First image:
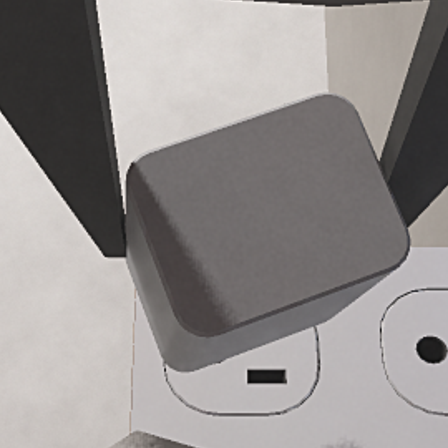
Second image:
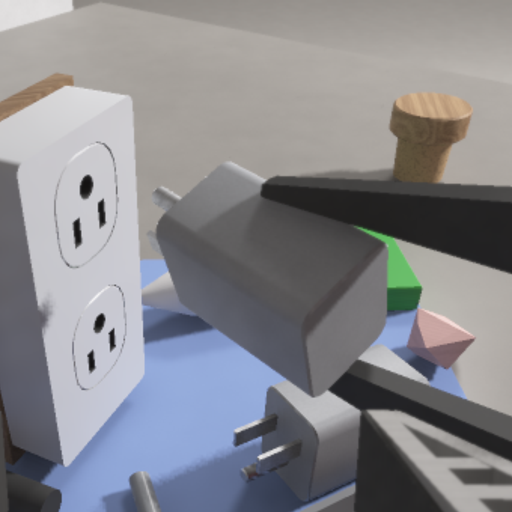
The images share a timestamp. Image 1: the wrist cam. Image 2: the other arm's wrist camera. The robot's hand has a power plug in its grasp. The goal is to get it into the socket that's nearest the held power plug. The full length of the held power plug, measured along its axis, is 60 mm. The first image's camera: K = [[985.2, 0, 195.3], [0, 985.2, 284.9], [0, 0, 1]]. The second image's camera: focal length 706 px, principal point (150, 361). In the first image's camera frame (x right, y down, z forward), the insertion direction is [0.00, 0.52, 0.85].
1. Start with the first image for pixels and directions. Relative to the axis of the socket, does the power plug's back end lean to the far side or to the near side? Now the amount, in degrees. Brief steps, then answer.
If it were straight, the power plug would be seen about 31° from end-on
It's seen about 12° from end-on
Its back end leans 31 - 12 = 19° to the near side, so its tip points to the far side
Final answer: 19° to the near side
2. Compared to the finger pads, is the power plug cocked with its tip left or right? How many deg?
4° left
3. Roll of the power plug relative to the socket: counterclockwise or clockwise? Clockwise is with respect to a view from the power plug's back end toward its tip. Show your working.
Across its tip, its midline runs from (209, 259) to (236, 328)
Matched to the socket, that would run from (223, 257) to (222, 330)
So it's rolled about 22° counterclockwise
Final answer: counterclockwise
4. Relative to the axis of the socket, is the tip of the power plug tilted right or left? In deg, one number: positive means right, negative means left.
-6
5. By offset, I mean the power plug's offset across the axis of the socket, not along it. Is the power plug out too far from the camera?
No
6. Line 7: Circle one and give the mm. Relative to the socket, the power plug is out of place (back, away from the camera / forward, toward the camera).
Forward, toward the camera, 0.9 mm
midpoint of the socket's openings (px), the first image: (241, 349)
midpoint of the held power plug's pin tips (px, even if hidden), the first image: (223, 293)
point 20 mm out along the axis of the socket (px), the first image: (245, 302)
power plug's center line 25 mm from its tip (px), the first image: (238, 266)
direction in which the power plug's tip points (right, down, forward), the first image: [-0.07, 0.19, 0.98]
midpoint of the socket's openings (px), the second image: (88, 206)
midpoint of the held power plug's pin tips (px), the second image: (163, 210)
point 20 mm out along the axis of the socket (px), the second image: (150, 222)
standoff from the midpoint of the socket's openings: 24.0 mm
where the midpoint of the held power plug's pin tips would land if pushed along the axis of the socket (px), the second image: (85, 192)
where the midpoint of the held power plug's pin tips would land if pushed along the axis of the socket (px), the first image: (220, 351)
